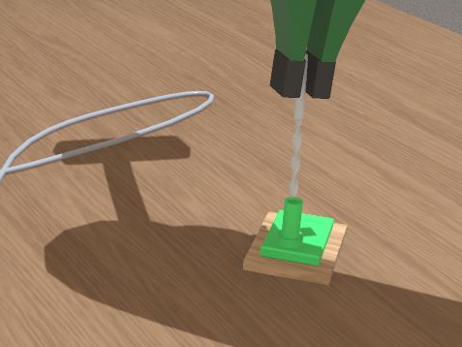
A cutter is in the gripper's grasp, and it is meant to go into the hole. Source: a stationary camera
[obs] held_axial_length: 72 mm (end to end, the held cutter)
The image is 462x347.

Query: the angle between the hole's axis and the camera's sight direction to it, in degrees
65°

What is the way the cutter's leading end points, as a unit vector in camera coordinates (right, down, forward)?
[-0.02, 0.93, 0.36]

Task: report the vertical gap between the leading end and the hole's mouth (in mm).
4.2 mm

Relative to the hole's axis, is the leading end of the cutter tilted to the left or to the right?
right

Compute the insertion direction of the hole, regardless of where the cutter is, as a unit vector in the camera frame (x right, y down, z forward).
[-0.04, 0.91, 0.41]

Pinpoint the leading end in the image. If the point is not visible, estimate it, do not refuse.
(293, 194)

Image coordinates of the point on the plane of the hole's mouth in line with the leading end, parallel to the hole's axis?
(292, 202)

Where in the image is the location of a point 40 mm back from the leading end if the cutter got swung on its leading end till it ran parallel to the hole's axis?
(300, 120)

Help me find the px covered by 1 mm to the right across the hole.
2.0

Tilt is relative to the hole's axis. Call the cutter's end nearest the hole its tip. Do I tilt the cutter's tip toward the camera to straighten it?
No.

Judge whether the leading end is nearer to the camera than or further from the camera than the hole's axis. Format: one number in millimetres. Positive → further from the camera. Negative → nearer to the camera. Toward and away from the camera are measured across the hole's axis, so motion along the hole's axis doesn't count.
-1.8

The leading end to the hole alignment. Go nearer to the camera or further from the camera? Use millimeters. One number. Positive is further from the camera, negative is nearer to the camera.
1.8

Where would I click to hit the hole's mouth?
(293, 201)
